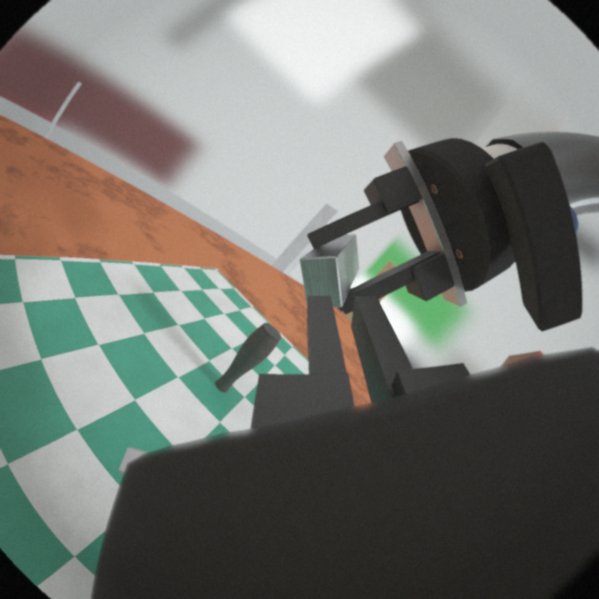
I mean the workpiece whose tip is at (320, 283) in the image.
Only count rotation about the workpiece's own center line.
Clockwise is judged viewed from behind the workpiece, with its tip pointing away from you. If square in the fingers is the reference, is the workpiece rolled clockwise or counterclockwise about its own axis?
Counterclockwise
